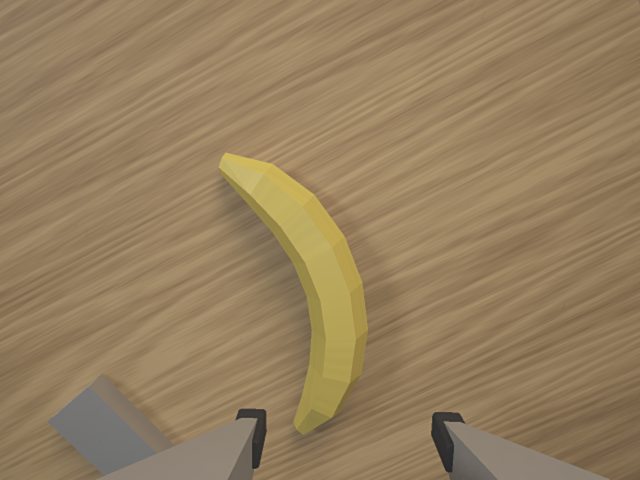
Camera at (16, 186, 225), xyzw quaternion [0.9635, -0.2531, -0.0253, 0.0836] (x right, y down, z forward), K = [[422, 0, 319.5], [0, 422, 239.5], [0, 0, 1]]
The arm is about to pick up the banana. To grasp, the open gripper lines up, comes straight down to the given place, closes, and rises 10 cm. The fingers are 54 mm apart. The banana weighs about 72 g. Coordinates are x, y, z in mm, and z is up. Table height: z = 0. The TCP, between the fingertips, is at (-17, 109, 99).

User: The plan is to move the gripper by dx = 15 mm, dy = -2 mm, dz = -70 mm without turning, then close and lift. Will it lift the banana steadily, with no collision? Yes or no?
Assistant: No

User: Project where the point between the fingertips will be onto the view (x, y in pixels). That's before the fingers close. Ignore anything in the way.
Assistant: (369, 326)

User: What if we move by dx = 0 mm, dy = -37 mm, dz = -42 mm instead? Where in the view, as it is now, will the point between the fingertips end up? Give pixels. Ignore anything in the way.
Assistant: (383, 432)

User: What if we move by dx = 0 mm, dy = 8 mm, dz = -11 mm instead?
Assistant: (335, 384)

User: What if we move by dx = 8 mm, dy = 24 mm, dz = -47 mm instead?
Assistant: (332, 303)

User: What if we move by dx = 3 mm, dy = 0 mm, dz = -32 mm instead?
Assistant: (351, 371)

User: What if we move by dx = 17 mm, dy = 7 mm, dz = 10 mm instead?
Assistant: (389, 400)

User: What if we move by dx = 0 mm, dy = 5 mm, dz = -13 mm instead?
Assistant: (340, 390)

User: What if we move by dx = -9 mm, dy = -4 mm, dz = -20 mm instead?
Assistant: (329, 409)

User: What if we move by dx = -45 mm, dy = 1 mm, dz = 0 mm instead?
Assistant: (231, 479)
